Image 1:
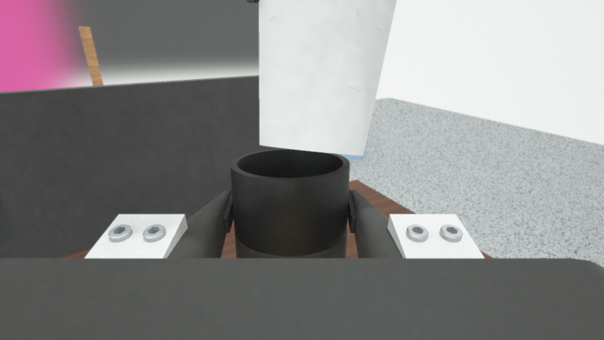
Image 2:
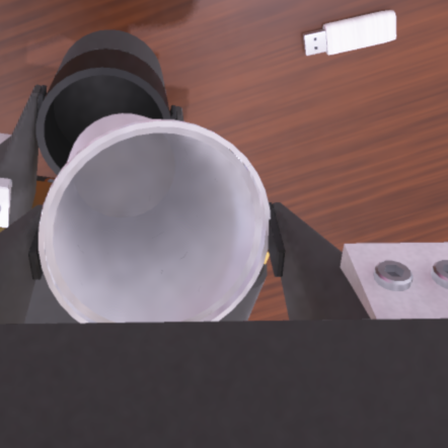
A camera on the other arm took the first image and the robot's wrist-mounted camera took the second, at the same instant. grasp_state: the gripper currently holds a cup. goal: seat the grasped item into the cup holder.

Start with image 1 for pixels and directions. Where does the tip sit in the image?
[311, 149]
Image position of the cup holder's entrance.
[290, 161]
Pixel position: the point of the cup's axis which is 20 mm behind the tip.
[318, 82]
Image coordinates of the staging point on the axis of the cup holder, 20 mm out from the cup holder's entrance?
[289, 99]
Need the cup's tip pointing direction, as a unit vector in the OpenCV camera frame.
[-0.10, 0.99, 0.09]
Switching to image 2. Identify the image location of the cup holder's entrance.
[105, 133]
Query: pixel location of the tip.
[124, 167]
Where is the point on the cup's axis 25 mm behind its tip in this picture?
[136, 192]
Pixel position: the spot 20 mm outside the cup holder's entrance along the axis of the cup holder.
[101, 162]
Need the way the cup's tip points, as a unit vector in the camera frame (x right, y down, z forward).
[-0.22, -0.22, 0.95]
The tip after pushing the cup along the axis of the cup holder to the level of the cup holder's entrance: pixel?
[124, 159]
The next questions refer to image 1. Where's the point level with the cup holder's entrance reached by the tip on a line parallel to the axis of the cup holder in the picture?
[311, 167]
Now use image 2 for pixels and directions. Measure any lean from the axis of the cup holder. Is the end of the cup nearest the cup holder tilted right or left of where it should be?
left
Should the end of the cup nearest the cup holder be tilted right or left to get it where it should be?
right
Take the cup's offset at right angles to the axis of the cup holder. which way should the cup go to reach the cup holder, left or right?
left
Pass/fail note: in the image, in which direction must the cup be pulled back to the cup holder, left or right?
Left
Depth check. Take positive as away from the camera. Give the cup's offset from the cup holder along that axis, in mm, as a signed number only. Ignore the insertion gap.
+8
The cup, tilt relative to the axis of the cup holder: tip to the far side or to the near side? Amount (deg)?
11° to the far side
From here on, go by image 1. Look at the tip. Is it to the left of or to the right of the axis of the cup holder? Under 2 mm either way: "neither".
right
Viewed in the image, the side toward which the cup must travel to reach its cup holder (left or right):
Left
